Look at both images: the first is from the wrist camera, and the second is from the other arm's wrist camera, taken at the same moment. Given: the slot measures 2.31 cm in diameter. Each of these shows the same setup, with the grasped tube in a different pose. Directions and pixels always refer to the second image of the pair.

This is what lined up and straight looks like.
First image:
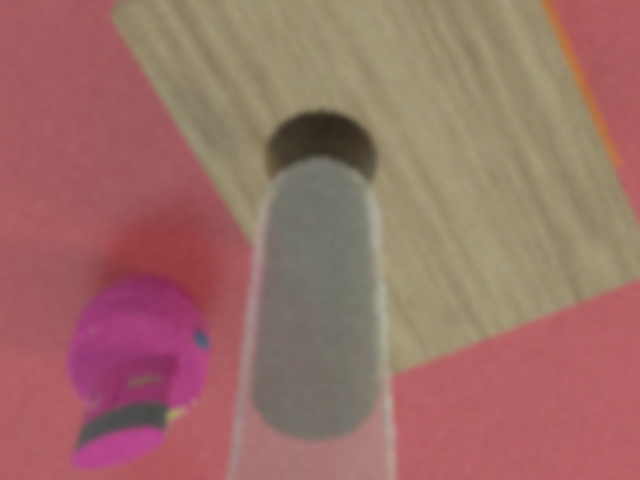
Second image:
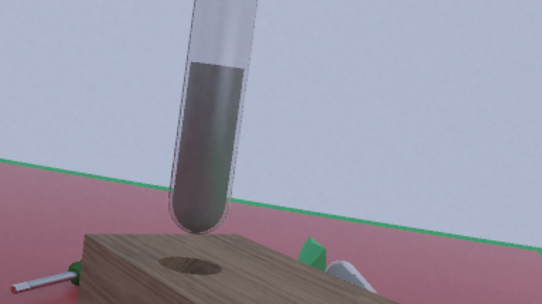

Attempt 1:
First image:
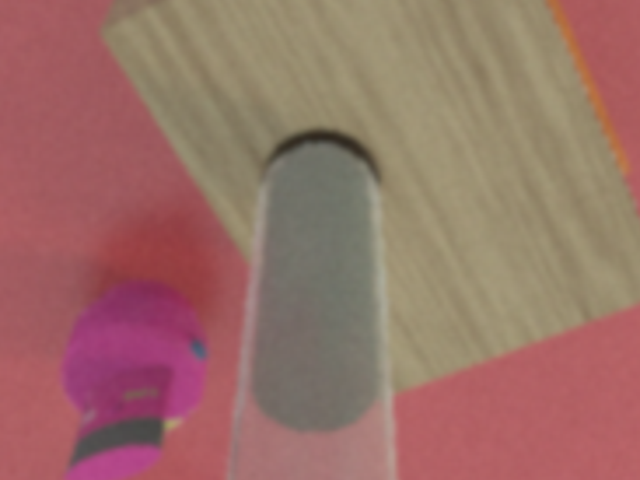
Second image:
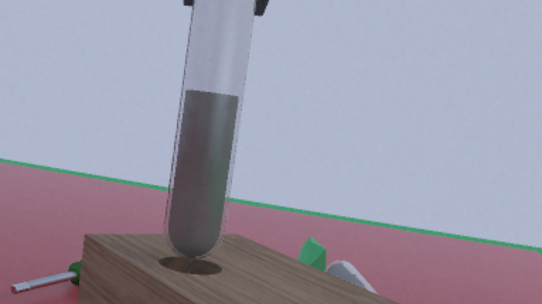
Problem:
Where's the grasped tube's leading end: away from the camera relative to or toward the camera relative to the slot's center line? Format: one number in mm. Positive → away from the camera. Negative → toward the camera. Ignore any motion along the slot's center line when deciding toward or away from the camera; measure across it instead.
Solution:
+2.7

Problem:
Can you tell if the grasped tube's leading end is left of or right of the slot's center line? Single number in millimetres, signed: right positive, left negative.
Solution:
-0.4

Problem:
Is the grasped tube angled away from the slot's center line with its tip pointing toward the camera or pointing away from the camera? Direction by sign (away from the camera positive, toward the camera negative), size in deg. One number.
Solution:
0.0
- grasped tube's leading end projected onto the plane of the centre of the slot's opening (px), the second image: x=189, y=263
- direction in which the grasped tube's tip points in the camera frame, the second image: [-0.13, 0.98, 0.11]
